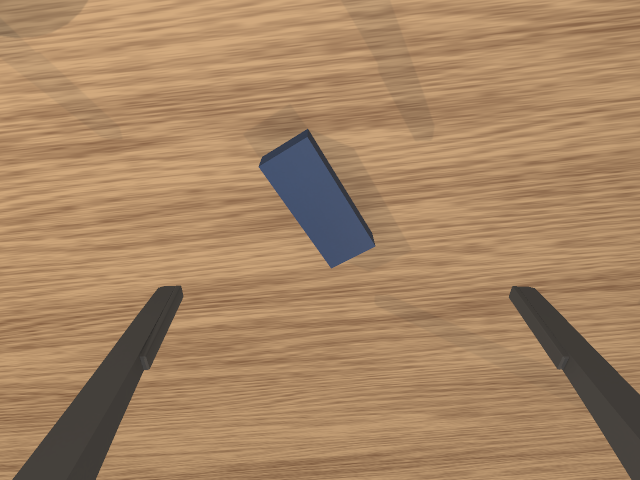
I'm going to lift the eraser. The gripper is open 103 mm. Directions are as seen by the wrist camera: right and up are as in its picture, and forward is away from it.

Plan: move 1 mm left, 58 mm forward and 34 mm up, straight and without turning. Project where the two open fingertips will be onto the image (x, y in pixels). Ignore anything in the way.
(226, 201) and (447, 202)

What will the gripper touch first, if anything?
The table
